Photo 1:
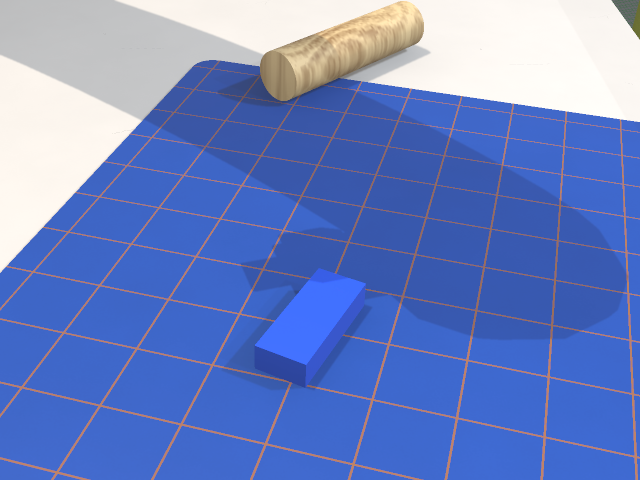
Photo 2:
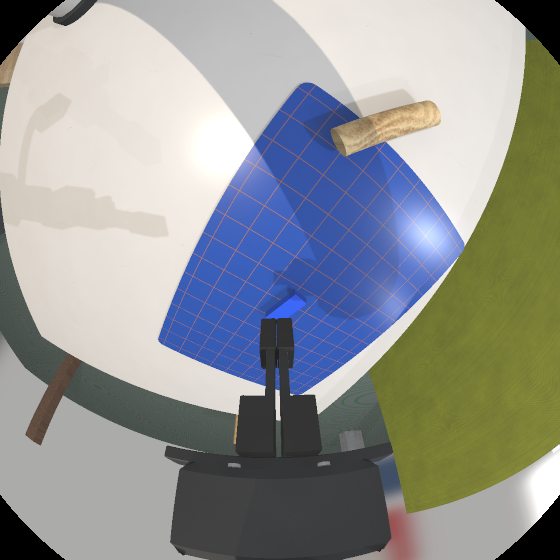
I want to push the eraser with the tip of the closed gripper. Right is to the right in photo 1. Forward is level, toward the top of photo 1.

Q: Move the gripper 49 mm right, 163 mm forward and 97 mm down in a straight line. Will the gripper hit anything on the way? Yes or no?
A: Yes
